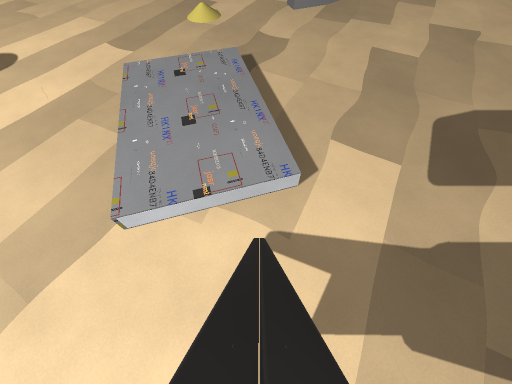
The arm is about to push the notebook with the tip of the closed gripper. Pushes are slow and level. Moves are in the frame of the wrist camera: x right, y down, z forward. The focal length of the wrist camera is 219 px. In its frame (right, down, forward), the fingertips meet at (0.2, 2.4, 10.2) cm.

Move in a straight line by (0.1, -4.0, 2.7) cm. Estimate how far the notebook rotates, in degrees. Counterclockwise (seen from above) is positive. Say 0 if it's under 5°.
8

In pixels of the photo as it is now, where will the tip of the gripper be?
(260, 163)

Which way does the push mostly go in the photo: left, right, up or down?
up

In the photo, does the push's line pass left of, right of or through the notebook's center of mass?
Right of it
